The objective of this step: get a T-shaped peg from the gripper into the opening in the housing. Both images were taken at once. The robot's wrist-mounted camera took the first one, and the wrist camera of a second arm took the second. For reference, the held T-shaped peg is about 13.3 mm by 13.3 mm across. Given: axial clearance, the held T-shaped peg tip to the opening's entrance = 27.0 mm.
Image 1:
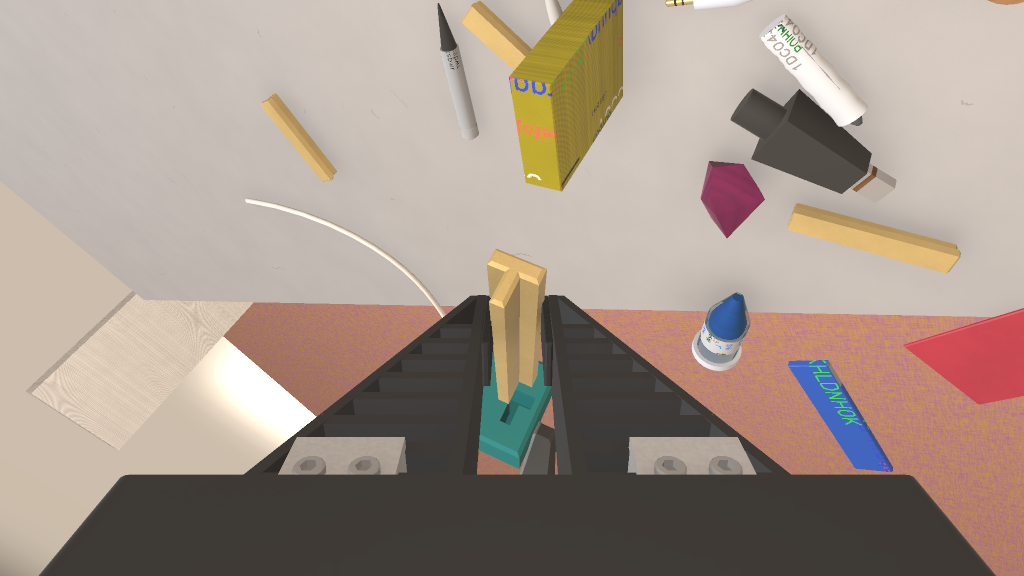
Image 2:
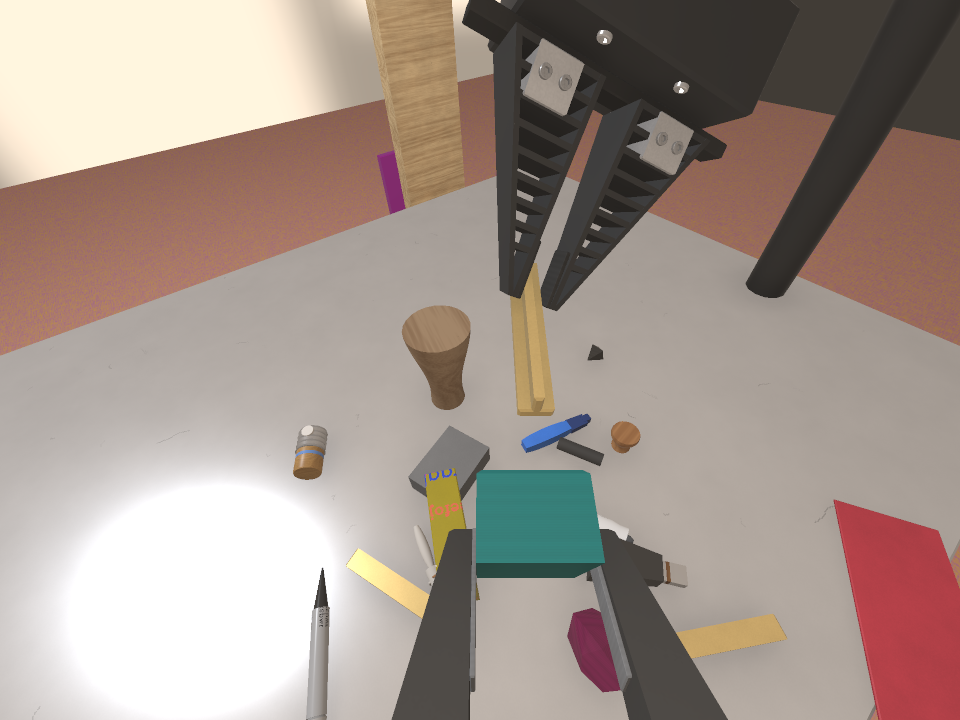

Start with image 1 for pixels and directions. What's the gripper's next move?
It's lined up and straight, so guide it straight in.
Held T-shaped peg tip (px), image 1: (511,385)
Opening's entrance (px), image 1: (512,406)
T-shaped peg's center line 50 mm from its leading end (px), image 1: (510,329)
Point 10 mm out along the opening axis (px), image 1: (512,399)
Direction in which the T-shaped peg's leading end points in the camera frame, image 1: [0.00, 0.46, 0.89]
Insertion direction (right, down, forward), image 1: [0.00, 0.46, 0.89]
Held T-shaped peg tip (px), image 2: (537,408)
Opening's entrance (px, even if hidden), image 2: (544,485)
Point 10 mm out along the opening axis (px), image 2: (541,454)
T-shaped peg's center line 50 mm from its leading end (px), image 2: (527,304)
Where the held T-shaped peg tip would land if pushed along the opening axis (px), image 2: (544,485)
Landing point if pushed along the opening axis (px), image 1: (512,406)
